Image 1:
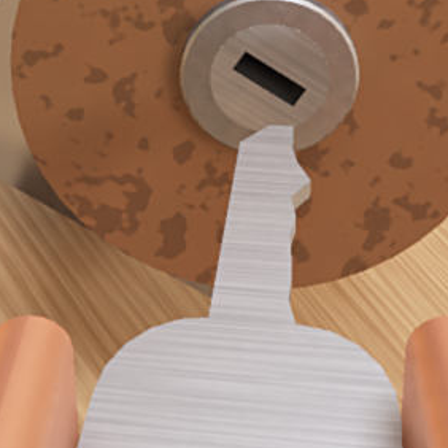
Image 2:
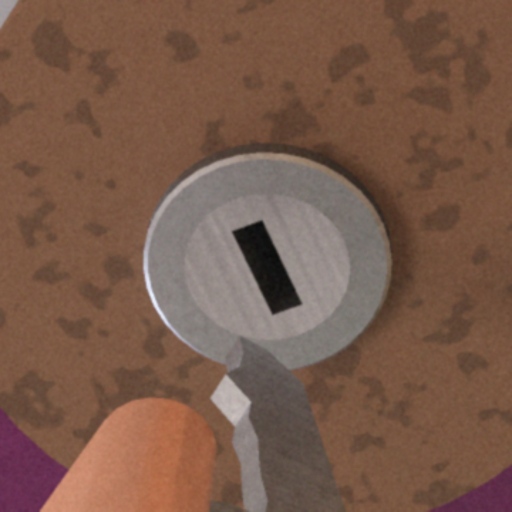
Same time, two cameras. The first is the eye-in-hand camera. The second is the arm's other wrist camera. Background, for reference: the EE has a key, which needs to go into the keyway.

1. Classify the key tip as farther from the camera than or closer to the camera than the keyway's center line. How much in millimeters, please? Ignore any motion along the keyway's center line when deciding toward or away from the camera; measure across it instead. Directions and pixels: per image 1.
0 mm
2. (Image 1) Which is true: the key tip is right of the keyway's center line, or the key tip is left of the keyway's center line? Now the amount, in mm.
1 mm right
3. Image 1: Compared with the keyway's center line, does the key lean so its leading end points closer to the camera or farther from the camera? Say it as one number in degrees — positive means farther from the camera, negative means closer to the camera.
-10
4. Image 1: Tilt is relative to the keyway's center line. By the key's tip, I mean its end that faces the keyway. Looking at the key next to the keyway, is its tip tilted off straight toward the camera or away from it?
Its tip is tilted off toward the camera.
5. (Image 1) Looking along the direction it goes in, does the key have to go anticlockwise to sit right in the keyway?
No
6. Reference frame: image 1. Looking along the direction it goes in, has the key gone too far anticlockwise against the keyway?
Yes
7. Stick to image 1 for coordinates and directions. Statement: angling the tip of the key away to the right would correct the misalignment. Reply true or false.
false
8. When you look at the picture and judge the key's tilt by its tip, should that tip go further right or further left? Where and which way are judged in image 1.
The tip should go further left.
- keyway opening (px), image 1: (269, 79)
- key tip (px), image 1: (281, 133)
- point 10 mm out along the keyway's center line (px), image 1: (271, 120)
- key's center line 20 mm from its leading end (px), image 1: (262, 280)
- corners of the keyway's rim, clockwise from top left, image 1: (245, 50), (306, 89), (293, 106), (232, 69)
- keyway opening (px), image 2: (267, 267)
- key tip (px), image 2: (245, 353)
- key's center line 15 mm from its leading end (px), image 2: (274, 460)
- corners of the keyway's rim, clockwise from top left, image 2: (231, 230), (262, 219), (302, 304), (272, 315)
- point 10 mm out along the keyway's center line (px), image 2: (261, 332)
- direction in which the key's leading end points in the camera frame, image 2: [-0.19, -0.24, 0.95]
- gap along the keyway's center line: 13 mm
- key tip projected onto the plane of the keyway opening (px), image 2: (255, 264)
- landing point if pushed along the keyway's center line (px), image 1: (278, 76)
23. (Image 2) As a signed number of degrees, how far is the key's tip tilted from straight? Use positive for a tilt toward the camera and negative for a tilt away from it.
-6°
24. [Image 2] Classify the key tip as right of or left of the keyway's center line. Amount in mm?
1 mm left
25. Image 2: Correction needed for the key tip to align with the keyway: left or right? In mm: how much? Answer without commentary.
1 mm right
